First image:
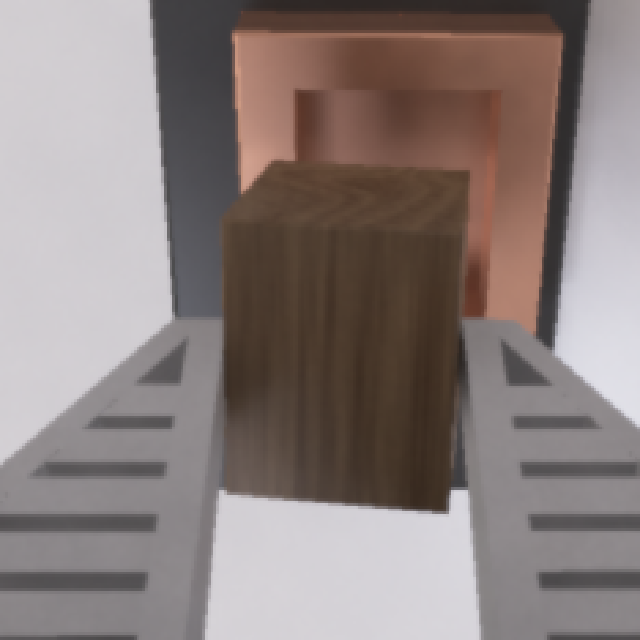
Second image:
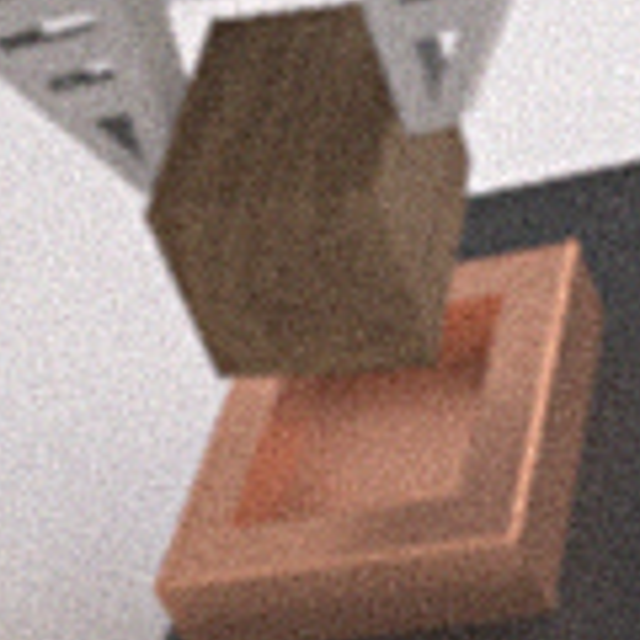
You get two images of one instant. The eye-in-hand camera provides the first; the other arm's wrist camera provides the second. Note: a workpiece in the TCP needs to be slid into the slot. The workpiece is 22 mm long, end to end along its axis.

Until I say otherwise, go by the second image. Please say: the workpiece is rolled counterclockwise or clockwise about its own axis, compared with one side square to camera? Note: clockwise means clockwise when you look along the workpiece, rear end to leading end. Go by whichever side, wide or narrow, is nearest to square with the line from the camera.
Clockwise
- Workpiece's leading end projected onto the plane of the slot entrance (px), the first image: (365, 226)
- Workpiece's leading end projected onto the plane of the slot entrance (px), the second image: (407, 386)
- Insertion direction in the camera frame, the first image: [-0.01, -0.41, 0.91]
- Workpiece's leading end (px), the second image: (350, 269)
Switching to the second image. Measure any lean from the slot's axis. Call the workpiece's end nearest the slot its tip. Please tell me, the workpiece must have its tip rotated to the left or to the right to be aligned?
To the right.
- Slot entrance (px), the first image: (394, 209)
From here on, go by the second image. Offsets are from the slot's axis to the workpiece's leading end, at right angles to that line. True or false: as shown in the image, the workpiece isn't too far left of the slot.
True
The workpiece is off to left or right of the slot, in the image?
Right
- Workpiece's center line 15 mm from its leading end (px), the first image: (348, 340)
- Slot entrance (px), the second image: (371, 406)
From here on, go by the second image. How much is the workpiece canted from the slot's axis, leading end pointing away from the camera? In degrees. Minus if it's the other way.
11
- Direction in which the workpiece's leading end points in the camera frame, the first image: [0.13, -0.28, 0.95]
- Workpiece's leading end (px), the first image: (368, 286)
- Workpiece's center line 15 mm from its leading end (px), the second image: (307, 155)
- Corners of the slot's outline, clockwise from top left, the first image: (293, 89), (501, 90), (485, 318), (297, 317)
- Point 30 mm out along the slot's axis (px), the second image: (251, 170)
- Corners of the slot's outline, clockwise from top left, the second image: (297, 331), (506, 290), (457, 495), (227, 530)
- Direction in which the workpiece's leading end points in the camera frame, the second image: [0.24, 0.70, 0.67]
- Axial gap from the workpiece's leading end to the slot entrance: 15 mm
